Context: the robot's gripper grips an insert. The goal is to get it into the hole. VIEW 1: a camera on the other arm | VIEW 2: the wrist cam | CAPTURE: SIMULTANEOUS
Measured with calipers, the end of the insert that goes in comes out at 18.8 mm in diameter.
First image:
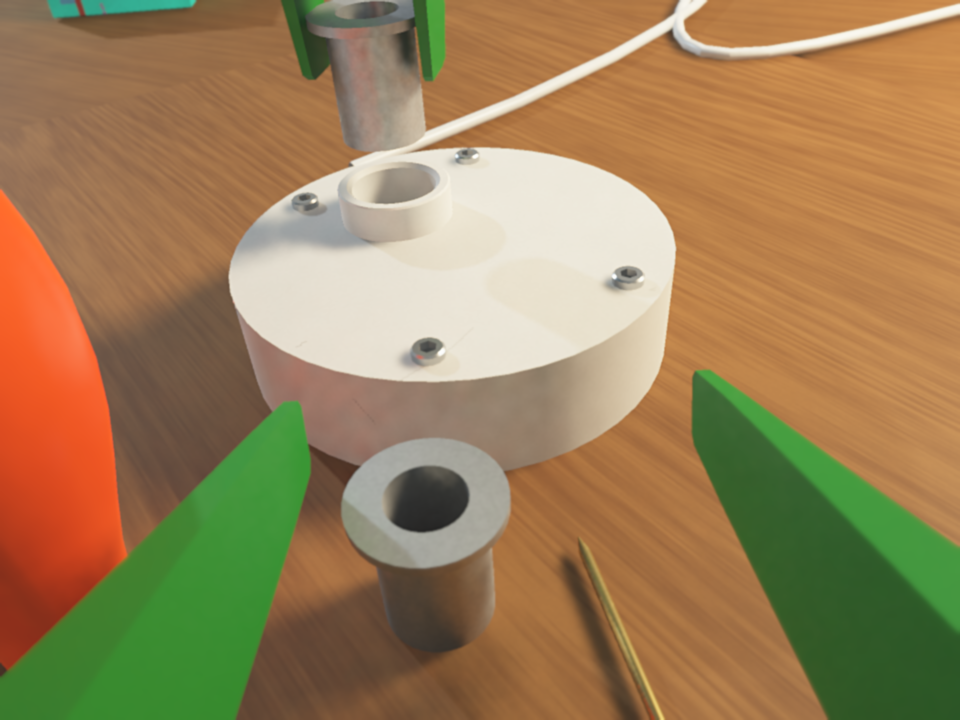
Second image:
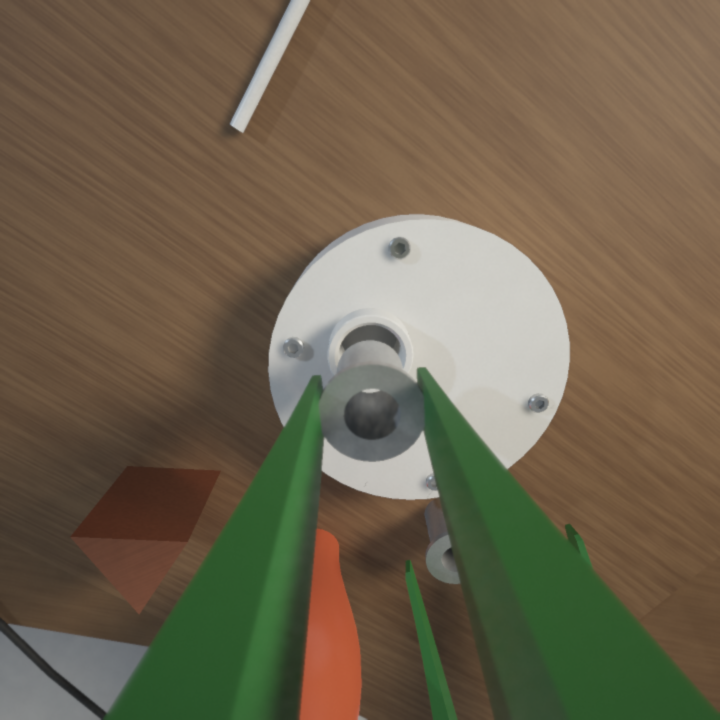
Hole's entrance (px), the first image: x=393, y=182
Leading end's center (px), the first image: x=384, y=134
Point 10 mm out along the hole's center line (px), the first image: x=388, y=141
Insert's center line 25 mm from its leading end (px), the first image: x=368, y=19
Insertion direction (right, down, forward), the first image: [0.05, 0.78, 0.63]
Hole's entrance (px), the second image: x=370, y=356
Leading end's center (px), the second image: x=369, y=371
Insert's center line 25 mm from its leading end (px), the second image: x=371, y=411
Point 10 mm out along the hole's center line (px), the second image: x=371, y=368
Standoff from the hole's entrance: 11.8 mm
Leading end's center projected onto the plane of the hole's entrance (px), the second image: x=368, y=357
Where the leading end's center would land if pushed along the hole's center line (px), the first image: x=391, y=182
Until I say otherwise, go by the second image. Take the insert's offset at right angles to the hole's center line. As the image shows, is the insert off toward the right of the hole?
No
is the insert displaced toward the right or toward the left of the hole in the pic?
toward the left
